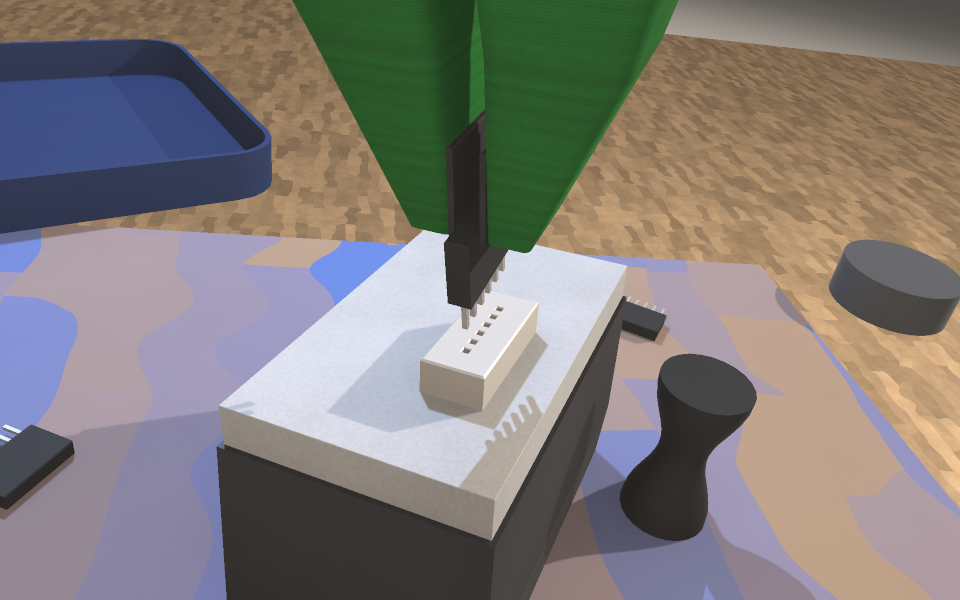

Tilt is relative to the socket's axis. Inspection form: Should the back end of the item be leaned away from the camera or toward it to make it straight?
The back end should be leaned 12° away from the camera.
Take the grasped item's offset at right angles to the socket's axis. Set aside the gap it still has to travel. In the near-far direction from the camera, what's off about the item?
It's too near the camera.
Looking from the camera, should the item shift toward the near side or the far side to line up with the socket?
Far side
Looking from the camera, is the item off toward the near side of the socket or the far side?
Near side
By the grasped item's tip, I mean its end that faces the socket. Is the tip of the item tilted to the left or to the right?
The tip is tilted to the right.
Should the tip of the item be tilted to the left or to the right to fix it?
The tip should be tilted to the left.
